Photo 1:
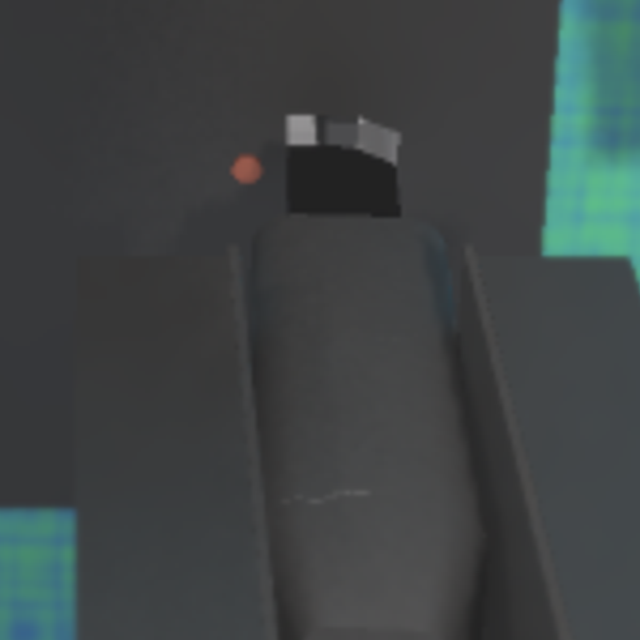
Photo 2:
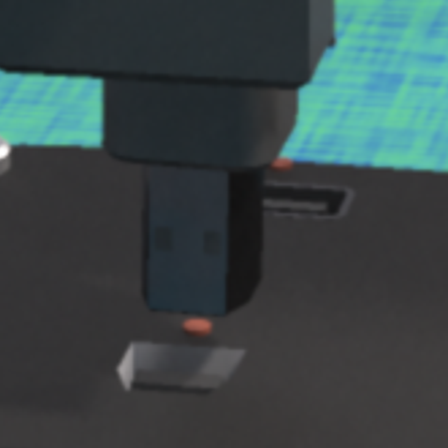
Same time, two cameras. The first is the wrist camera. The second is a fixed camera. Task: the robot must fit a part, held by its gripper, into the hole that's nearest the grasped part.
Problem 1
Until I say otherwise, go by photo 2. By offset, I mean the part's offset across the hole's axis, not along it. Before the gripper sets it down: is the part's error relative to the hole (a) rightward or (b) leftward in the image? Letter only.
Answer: a
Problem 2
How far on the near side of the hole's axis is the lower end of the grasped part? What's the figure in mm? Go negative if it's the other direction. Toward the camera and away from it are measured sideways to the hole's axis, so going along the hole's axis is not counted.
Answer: -0.3
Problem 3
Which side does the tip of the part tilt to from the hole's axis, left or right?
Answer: left
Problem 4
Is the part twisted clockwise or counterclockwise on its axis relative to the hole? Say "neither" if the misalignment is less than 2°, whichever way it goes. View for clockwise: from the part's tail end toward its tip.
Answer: neither
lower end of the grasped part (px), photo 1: [339, 195]
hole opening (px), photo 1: [341, 168]
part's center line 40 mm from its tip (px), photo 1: [366, 602]
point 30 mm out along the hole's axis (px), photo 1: [379, 444]
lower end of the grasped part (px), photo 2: [197, 295]
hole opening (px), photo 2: [177, 368]
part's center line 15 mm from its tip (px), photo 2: [201, 100]
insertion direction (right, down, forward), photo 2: [-0.04, 0.94, 0.34]
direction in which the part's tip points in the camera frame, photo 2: [-0.07, 0.95, 0.30]
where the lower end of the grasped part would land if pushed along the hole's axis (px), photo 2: [197, 366]
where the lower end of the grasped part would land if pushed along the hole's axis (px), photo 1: [333, 151]
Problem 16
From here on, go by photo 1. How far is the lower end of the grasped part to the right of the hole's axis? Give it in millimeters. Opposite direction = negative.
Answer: -0.4
